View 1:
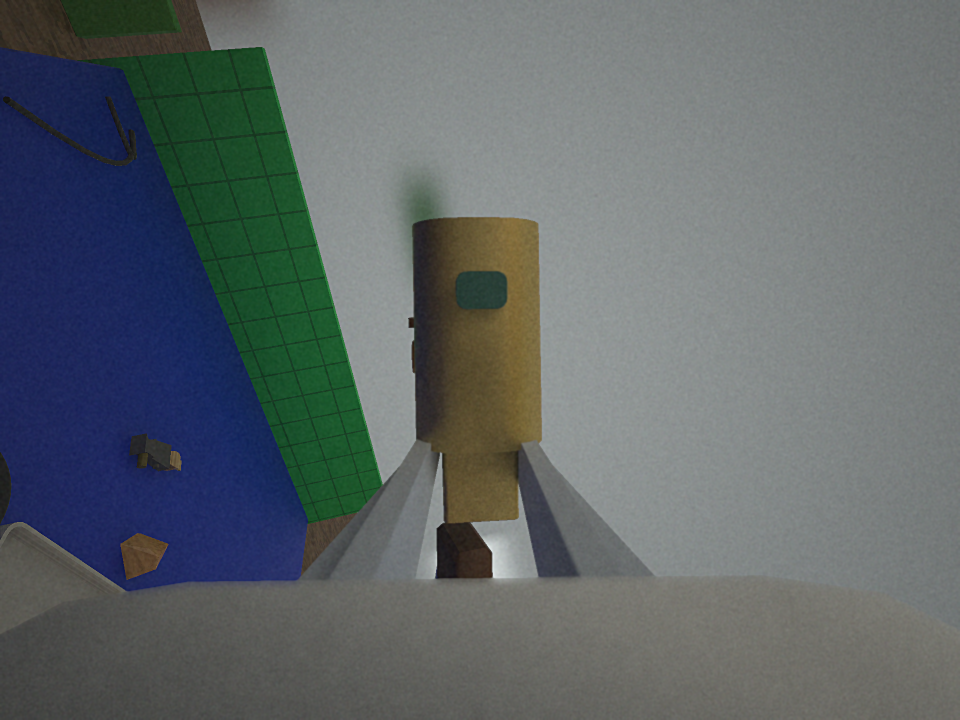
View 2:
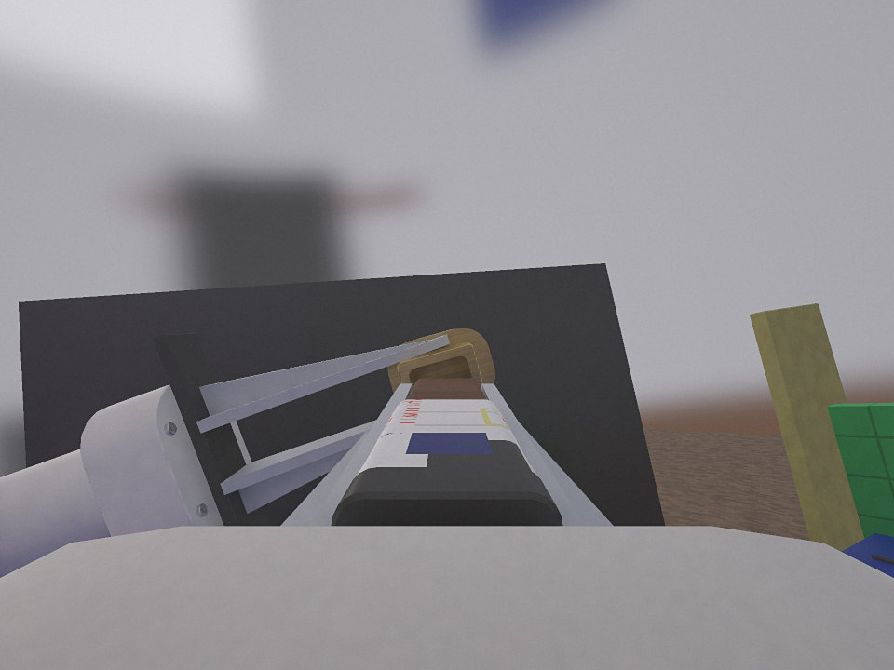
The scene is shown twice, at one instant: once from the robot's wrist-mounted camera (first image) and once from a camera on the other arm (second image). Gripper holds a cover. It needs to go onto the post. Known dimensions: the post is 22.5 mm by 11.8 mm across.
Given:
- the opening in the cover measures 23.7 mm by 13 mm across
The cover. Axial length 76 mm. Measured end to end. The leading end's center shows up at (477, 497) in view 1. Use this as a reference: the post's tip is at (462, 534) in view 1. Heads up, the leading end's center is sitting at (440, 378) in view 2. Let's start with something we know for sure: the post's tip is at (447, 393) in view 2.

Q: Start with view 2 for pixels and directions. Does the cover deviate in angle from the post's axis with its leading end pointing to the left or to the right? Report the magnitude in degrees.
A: 0°
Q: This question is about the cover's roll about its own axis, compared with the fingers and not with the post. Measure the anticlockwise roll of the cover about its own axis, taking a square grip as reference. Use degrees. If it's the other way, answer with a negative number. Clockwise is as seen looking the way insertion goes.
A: 4
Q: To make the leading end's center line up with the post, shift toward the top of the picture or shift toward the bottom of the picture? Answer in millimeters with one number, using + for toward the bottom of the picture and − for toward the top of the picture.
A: 3.9
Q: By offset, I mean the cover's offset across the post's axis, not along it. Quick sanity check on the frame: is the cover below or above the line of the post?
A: Above
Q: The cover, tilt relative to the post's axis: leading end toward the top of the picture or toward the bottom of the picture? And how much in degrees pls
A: 1° up
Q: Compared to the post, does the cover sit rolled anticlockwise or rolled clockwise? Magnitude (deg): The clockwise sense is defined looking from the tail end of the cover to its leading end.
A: 15° clockwise
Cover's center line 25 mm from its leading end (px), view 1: (475, 414)
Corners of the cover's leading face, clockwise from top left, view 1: (443, 479), (503, 476), (519, 520), (443, 524)
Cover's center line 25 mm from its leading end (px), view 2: (441, 370)
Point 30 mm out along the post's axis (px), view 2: (447, 381)
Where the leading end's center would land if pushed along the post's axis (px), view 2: (440, 383)
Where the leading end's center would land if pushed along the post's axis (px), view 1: (477, 535)
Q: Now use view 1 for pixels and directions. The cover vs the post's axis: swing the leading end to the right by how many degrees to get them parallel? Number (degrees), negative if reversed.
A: 0
